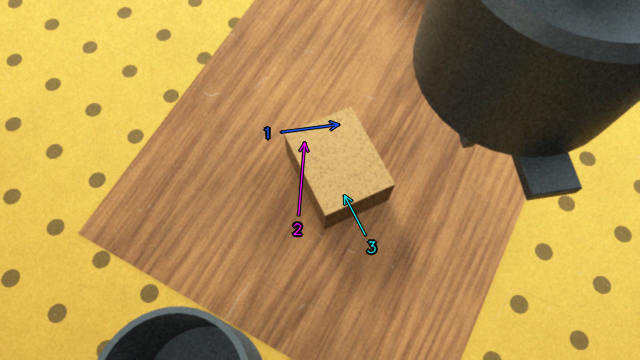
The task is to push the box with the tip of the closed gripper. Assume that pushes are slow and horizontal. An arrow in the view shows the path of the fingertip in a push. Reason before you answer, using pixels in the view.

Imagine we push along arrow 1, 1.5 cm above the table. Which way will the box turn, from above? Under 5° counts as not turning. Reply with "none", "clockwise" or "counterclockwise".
Center of mass: (337, 168)
Path: (281, 132) to (338, 124)
Looking along the push, its line passes 3.7 cm left of the center of mass.
Pushing on the left turns it clockwise.
Answer: clockwise
